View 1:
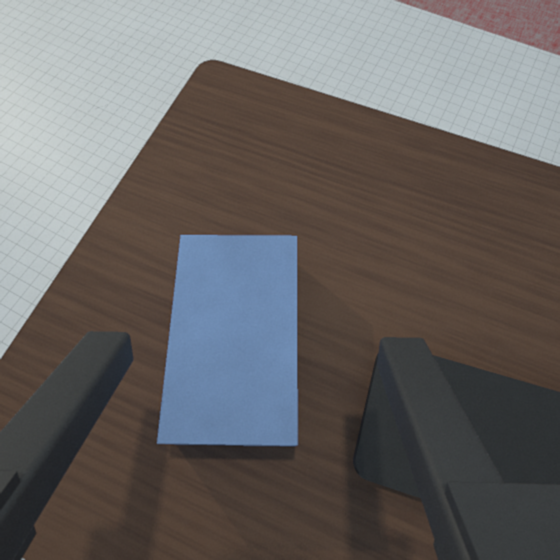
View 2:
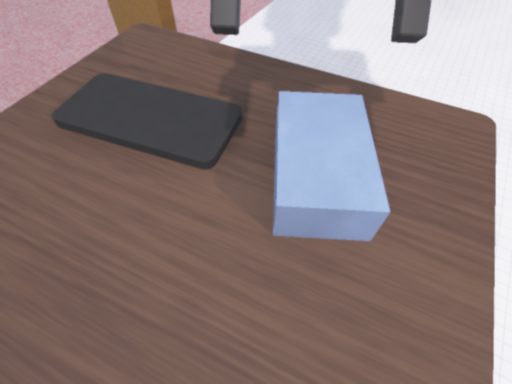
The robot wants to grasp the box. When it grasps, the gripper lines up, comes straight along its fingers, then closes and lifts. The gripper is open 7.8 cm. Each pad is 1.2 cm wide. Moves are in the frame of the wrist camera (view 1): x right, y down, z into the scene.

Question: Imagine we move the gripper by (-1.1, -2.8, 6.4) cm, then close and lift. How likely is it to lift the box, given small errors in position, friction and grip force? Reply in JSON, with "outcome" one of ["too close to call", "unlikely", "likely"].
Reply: {"outcome": "too close to call"}
